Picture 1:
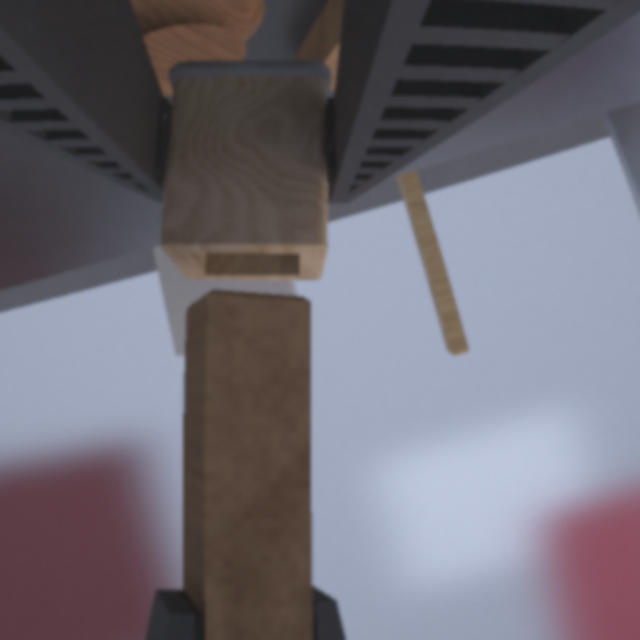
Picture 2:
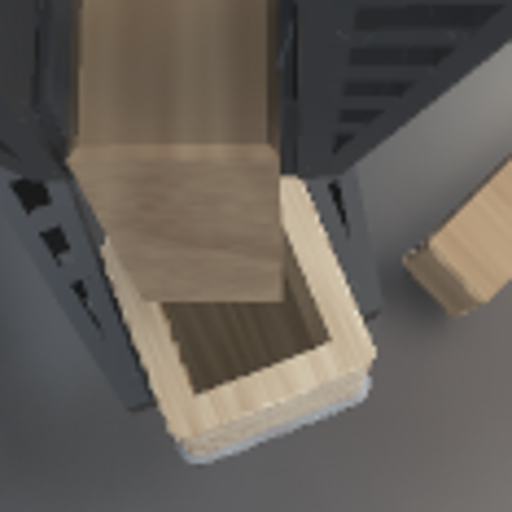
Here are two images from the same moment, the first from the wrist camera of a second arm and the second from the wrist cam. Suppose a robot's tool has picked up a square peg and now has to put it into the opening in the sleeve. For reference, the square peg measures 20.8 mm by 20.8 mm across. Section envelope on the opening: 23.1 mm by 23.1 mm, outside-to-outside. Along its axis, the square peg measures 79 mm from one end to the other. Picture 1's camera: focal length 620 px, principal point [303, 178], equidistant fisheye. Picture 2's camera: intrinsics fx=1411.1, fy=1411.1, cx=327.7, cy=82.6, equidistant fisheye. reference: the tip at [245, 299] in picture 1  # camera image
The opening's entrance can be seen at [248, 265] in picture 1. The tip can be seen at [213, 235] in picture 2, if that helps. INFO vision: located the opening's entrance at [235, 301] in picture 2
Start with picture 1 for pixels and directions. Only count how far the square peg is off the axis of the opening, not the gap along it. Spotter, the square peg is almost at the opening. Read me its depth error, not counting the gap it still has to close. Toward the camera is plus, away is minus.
+8.9 mm
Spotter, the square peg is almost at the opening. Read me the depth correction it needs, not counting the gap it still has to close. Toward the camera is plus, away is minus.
-8.9 mm
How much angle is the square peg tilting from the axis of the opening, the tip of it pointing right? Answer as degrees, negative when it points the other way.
0
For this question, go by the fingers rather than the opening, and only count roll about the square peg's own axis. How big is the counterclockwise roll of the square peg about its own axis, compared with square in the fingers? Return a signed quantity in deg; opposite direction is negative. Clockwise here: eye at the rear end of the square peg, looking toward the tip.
0
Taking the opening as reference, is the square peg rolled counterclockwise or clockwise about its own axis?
Clockwise
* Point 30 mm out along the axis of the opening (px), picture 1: [246, 399]
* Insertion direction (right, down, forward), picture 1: [0.00, -0.93, 0.36]
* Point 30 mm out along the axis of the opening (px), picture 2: [227, 261]
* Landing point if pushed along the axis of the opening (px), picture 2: [216, 249]
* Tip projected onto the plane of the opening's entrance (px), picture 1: [246, 256]
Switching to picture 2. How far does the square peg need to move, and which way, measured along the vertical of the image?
8.3 mm toward the bottom
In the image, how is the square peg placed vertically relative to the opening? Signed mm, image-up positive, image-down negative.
+8.3 mm
